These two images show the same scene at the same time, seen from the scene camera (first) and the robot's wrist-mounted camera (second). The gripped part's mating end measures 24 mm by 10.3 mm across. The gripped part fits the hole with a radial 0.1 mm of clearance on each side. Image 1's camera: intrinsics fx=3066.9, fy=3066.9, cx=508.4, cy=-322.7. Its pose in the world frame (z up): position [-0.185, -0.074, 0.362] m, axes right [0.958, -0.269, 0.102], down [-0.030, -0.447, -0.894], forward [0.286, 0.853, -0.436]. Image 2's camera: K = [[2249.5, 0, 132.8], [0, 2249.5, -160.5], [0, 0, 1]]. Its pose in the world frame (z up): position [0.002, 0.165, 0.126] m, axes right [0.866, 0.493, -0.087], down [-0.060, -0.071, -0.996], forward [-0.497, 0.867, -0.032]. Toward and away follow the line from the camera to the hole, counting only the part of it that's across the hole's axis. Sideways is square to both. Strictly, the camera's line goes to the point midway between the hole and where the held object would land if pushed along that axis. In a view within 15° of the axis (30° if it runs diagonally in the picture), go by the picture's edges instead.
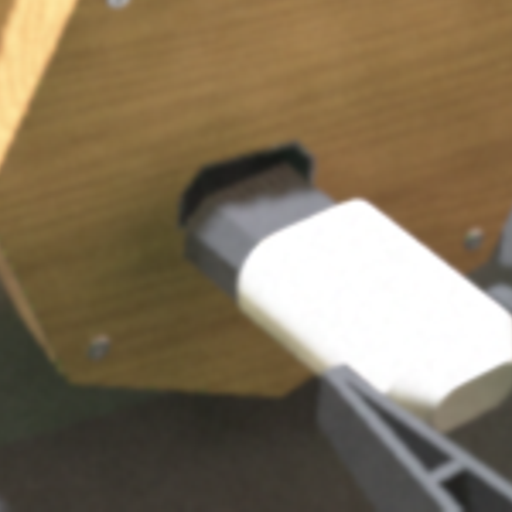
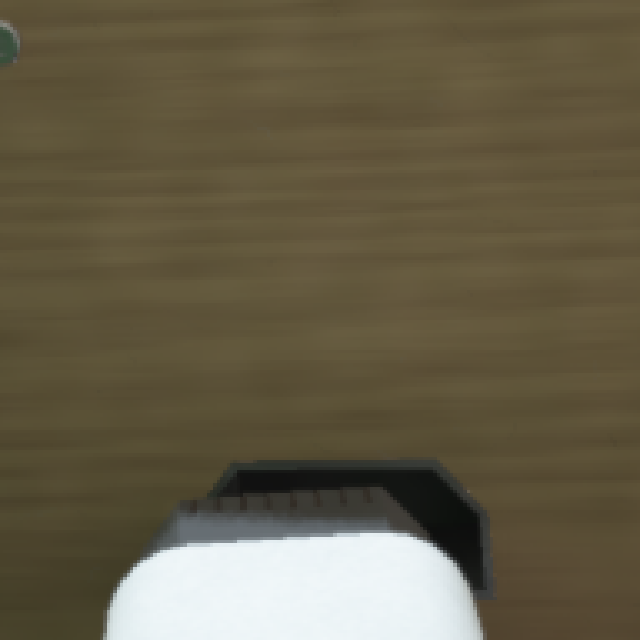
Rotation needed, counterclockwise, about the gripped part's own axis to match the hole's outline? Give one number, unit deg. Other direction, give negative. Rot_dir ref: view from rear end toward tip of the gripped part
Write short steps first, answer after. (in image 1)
Across its tip, its midline runs from (184, 230) to (298, 181)
Matched to the hole, that would run from (184, 231) to (298, 180)
So it's rolled about 0°
=> 0
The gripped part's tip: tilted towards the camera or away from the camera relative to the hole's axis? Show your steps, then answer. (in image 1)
If it were straight, the gripped part would be seen about 46° from end-on
It's seen about 53° from end-on
Its rear end leans 53 - 46 = 7° away from the camera, so its tip points towards the camera
=> Towards
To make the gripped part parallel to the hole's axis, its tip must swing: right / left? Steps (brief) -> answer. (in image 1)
Tip at (242, 205)
50 mm back along its center line: (444, 369)
If it were straight, that would be at (392, 385)
The difference has a component of 49.6 px right
At about 6.61 px/mm, that's 49.6 / 6.61 = 7.5 mm
Its rear end leans asin(7.5 / 50) = 9° that way, so its tip points left
=> Right
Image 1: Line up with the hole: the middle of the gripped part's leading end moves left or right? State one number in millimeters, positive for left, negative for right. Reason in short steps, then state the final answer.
Tip at (242, 205), hole at (247, 181)
Gap along the axis ≈ 5.4 mm
Pushed straight in, it lands at (227, 187)
Its miss has a component of 19.5 px left
Scale that way ≈ 6.1 px/mm
Offset = 19.5 / 6.1 = 3.2 mm
=> -3.2
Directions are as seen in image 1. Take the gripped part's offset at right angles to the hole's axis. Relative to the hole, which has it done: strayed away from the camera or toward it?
toward
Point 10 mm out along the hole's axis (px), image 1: (275, 215)
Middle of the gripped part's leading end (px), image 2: (284, 552)
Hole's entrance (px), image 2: (339, 529)
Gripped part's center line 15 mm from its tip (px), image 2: (290, 624)
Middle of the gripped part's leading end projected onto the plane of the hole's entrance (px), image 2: (295, 530)
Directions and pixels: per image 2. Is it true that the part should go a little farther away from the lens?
No
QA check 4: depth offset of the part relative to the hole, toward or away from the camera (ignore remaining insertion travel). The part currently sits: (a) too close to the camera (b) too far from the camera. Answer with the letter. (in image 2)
b
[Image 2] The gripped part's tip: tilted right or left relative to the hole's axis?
Left
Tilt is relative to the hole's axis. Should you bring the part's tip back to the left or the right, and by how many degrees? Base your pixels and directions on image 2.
The right, 11°
